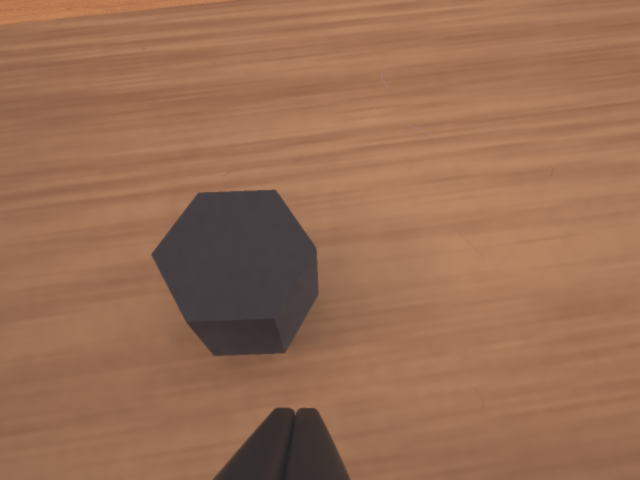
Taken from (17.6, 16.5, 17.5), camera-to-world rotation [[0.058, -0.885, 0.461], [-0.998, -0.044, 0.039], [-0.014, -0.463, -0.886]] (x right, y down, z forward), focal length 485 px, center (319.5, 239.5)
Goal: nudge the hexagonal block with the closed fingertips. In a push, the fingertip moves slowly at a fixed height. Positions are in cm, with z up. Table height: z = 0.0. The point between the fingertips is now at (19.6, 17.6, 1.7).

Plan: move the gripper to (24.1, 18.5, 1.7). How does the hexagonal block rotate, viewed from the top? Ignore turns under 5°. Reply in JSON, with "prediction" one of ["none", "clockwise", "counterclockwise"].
{"prediction": "counterclockwise"}

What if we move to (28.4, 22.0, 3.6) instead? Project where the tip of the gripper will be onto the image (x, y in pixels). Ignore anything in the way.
(188, 147)

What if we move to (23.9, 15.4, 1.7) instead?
(366, 293)
